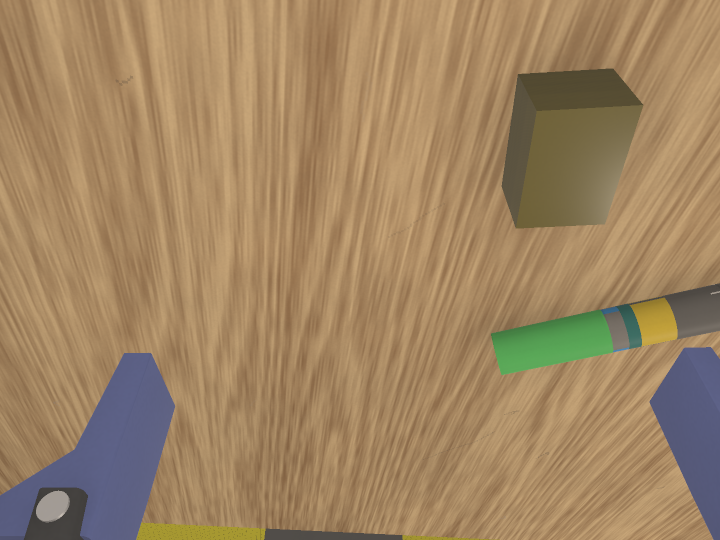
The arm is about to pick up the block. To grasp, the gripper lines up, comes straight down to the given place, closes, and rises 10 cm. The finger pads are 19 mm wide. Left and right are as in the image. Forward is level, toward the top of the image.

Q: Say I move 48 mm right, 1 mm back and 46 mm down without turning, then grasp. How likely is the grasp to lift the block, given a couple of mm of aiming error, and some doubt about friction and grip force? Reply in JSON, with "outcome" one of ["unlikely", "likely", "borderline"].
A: {"outcome": "unlikely"}
